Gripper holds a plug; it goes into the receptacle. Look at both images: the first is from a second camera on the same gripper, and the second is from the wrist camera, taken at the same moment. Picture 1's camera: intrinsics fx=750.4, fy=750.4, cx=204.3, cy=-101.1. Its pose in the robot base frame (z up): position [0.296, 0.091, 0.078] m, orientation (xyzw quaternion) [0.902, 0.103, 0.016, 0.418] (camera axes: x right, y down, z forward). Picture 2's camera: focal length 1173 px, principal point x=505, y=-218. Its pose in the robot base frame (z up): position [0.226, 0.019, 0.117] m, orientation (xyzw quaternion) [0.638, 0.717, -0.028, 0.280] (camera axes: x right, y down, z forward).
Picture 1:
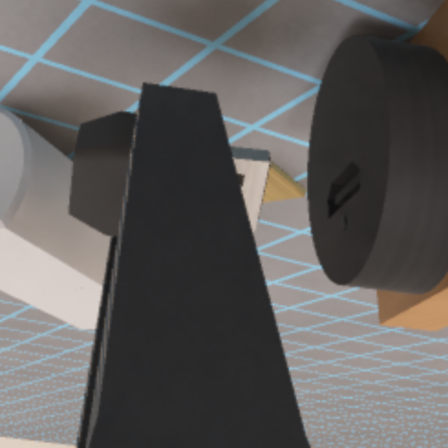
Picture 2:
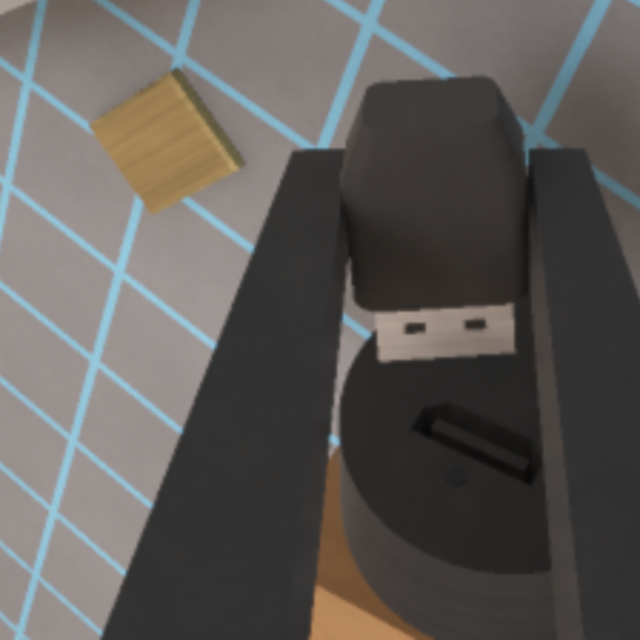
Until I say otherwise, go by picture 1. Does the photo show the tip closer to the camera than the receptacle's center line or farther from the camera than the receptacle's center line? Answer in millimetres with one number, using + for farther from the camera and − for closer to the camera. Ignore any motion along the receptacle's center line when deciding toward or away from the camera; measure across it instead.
3.7
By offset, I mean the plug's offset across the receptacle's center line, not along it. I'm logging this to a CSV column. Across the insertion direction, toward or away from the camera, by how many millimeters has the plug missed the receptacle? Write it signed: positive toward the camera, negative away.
-3.7
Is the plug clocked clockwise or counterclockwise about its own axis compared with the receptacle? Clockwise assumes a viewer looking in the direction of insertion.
Counterclockwise
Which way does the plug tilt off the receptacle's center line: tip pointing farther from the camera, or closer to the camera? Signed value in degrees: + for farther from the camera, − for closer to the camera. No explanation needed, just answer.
-4
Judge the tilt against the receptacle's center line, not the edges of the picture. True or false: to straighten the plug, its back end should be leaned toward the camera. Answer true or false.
true
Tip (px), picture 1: x=262, y=187
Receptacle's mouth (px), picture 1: x=342, y=188
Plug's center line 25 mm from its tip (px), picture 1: x=104, y=171
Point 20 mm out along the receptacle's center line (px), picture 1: x=217, y=171
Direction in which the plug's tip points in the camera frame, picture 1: [0.99, 0.12, 0.06]
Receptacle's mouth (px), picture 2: x=479, y=438
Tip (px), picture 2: x=447, y=341
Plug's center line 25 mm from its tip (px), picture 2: x=433, y=142
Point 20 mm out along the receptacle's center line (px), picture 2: x=484, y=294
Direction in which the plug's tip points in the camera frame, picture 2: [0.04, 0.94, 0.34]
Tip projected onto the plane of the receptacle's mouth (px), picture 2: x=446, y=424
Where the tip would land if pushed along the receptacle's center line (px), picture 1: x=334, y=197
